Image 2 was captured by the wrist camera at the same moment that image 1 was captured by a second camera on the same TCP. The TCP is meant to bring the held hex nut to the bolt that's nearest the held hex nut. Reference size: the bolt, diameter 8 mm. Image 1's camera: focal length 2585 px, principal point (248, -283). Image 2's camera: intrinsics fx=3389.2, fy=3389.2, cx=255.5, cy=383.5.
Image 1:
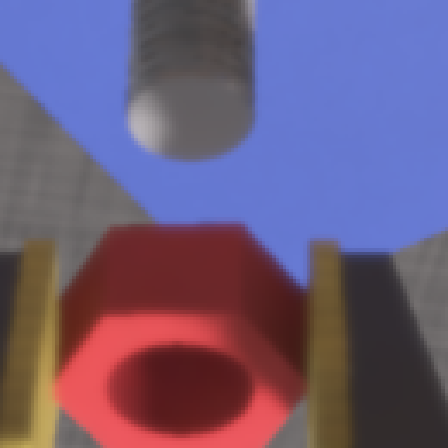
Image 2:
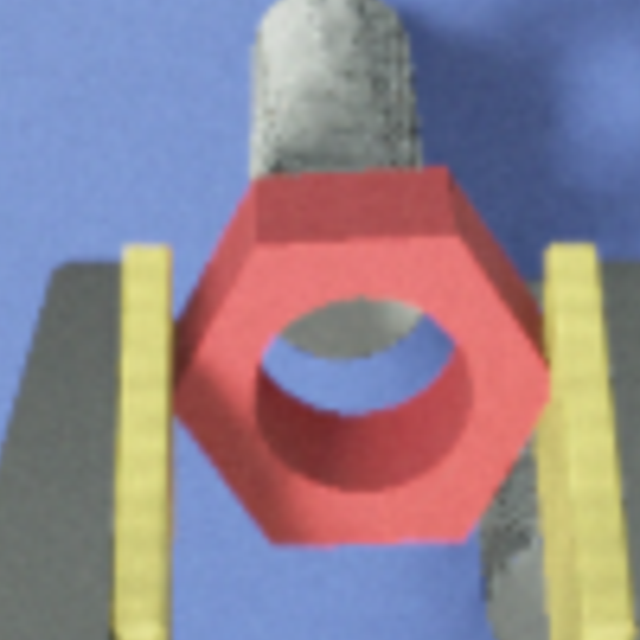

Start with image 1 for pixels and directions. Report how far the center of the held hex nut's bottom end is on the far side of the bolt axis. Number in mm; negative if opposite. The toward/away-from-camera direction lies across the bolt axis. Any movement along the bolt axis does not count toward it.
+3.4
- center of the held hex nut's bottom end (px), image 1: (183, 294)
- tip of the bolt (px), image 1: (190, 120)
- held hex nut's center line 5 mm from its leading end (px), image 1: (180, 364)
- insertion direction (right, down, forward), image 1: [0.00, -0.61, 0.80]
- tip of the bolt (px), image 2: (343, 283)
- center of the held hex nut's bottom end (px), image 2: (356, 318)
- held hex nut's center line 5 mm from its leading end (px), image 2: (360, 374)
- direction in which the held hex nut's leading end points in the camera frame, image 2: [-0.01, -0.45, 0.89]
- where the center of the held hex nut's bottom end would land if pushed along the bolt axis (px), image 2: (349, 210)
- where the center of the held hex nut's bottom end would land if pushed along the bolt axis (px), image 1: (186, 159)

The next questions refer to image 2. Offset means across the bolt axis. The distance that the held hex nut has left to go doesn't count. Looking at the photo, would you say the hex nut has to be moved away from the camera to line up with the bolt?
Yes
